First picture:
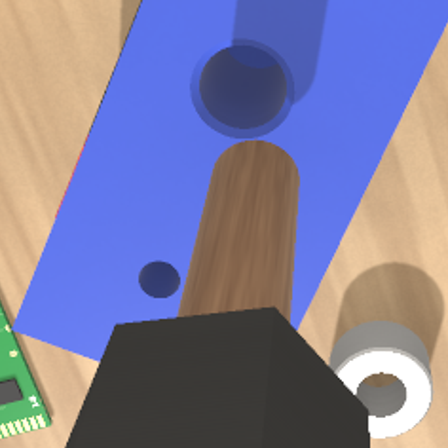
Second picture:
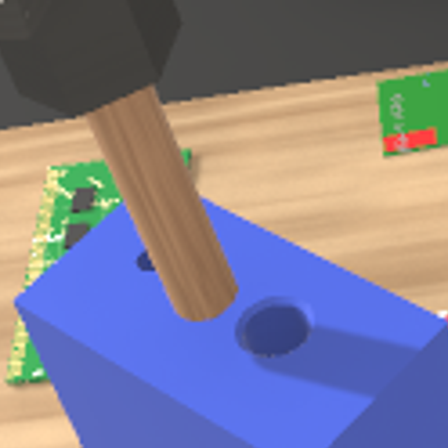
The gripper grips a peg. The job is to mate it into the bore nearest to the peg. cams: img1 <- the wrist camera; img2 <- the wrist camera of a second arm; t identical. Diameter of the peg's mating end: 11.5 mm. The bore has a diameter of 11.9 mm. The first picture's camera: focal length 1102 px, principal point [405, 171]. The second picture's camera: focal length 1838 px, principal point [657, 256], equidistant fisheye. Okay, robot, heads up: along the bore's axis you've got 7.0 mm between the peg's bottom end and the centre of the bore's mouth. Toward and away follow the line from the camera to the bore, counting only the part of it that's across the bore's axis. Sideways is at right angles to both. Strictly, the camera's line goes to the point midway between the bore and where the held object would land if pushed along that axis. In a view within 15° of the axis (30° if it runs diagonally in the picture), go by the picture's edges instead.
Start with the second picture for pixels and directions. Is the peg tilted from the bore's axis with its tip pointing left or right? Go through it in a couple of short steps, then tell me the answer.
Tip at [208, 302]
50 mm back along its center line: [108, 77]
If it were straight, that would be at [130, 78]
The difference has a component of 20.2 px left
At about 6.57 px/mm, that's 20.2 / 6.57 = 3.1 mm
Its tail end leans asin(3.1 / 50) = 4° that way, so its tip points right
So: Right

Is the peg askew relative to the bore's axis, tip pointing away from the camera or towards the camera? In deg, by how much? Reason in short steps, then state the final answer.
Tip at [208, 302]
50 mm back along its center line: [108, 77]
If it were straight, that would be at [130, 78]
The difference has a component of 8.0 px away from the camera
At about 3.96 px/mm, that's 8.0 / 3.96 = 2.0 mm
Its tail end leans asin(2.0 / 50) = 2° that way, so its tip points towards the camera
So: Towards, 2 degrees

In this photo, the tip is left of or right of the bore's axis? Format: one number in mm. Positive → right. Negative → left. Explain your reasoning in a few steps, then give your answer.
Tip at [208, 302], bore at [274, 326]
Gap along the axis ≈ 7.0 mm
Pushed straight in, it lands at [218, 330]
Its miss has a component of 54.3 px left
Scale that way ≈ 5.81 px/mm
Offset = 54.3 / 5.81 = 9.3 mm
So: -9.3

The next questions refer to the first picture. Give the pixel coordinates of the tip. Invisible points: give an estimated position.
[256, 175]

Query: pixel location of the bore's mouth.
[242, 89]

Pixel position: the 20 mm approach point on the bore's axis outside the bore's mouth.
[229, 135]

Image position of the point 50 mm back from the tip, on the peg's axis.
[221, 401]

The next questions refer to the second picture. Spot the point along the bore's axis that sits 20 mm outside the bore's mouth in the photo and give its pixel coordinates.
[247, 244]

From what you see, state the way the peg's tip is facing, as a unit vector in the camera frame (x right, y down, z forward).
[0.14, 0.70, 0.70]

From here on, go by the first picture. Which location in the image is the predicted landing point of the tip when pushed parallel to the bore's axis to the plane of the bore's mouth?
[259, 157]
